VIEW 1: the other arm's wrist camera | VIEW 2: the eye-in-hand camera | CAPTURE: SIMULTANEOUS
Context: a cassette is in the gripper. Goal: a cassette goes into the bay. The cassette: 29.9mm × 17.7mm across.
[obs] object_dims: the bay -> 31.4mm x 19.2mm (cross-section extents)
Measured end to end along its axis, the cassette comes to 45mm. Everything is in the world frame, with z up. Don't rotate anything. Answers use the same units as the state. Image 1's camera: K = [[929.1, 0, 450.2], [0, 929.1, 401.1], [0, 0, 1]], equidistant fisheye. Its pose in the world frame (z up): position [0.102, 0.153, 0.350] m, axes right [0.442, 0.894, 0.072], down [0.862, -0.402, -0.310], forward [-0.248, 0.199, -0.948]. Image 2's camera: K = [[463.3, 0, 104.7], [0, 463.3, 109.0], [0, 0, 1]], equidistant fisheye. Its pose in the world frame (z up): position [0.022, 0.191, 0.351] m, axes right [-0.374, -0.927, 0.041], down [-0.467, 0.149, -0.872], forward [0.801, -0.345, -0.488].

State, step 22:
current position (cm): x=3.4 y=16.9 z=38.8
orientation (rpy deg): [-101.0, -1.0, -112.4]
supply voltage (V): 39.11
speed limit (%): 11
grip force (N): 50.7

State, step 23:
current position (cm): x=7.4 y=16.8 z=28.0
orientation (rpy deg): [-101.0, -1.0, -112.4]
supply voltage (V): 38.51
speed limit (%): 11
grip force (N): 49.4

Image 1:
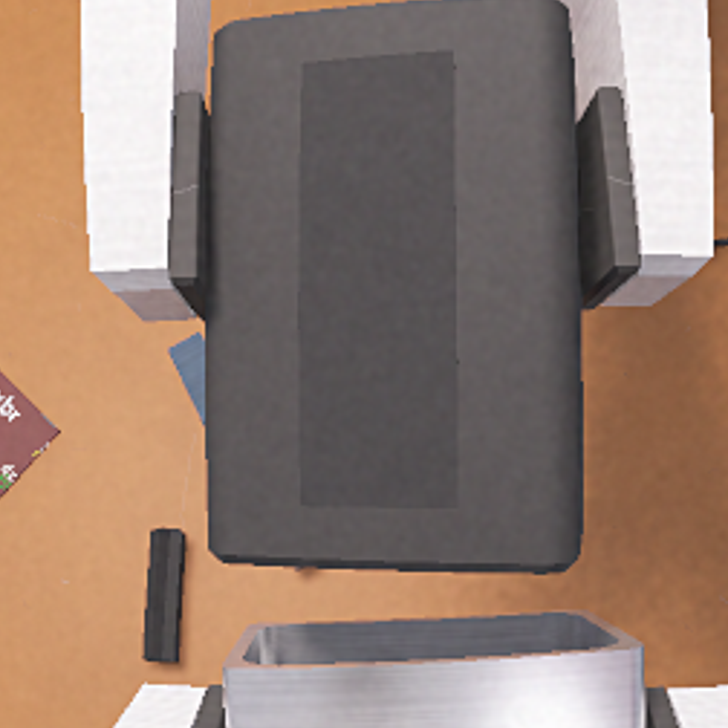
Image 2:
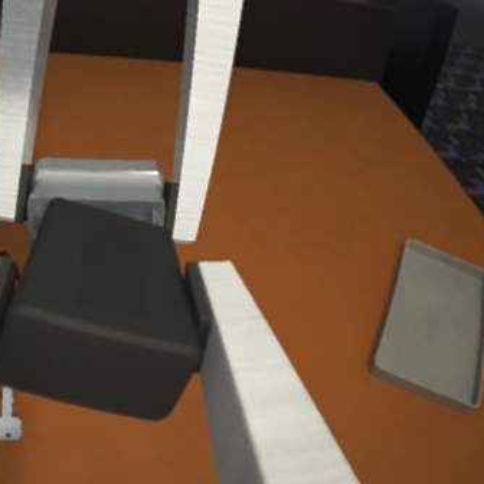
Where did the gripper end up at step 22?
x=3.4 y=16.9 z=38.8
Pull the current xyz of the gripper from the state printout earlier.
x=7.4 y=16.8 z=28.0
